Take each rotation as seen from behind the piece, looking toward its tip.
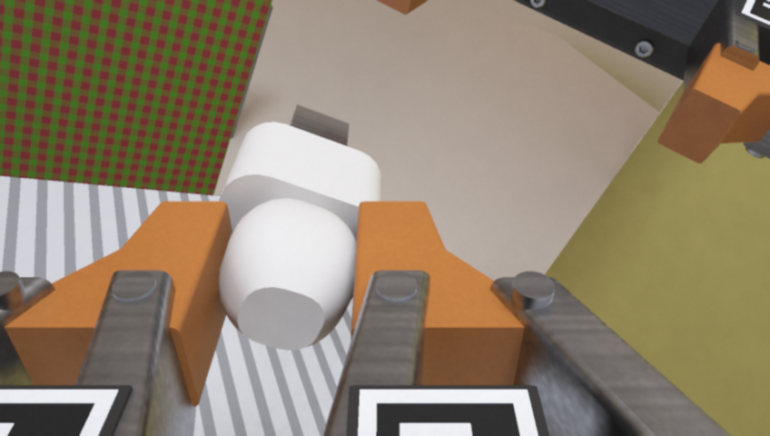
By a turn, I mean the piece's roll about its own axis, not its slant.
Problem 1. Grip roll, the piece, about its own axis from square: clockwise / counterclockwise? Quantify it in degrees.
22.6° clockwise
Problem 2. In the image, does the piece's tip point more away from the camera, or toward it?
Away
